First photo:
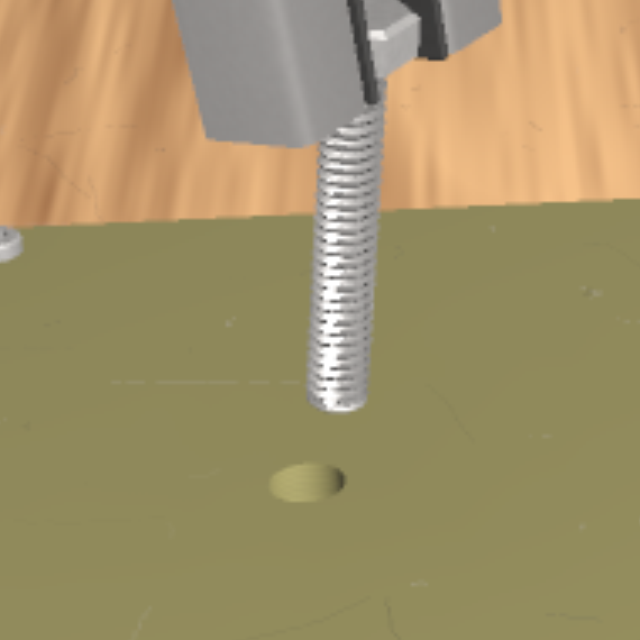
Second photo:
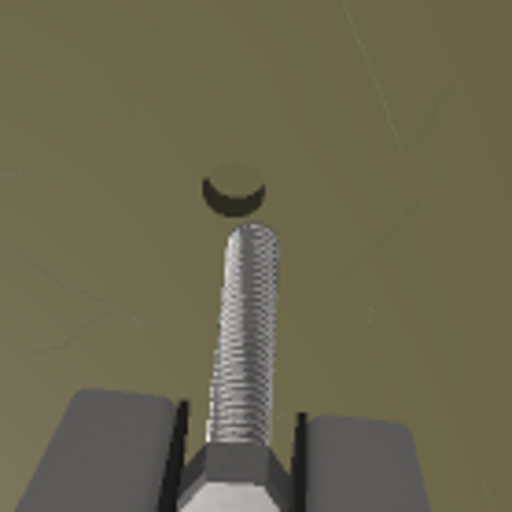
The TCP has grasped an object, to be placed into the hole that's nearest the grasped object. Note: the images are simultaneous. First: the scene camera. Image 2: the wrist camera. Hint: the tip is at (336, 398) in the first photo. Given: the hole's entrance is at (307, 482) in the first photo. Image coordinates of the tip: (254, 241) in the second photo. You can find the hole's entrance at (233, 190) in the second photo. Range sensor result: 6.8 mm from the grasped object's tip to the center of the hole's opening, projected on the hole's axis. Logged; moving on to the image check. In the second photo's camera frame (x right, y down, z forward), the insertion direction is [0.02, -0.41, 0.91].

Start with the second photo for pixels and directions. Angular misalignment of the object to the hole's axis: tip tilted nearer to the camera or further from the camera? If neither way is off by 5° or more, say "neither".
nearer
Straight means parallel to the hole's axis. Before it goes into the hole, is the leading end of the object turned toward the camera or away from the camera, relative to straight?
toward
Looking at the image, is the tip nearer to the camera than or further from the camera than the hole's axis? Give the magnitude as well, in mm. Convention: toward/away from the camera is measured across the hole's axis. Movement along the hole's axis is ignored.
1.7 mm further
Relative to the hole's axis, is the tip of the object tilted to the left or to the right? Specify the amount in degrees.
1° left
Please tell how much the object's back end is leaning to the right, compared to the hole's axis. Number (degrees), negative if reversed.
1
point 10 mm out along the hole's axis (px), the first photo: (296, 371)
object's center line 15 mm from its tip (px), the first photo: (346, 230)
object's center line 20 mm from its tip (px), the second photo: (242, 389)
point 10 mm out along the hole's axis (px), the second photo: (226, 239)
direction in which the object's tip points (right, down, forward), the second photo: [0.02, -0.53, 0.85]
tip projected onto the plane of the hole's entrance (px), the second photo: (257, 208)
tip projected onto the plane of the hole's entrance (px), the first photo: (342, 473)
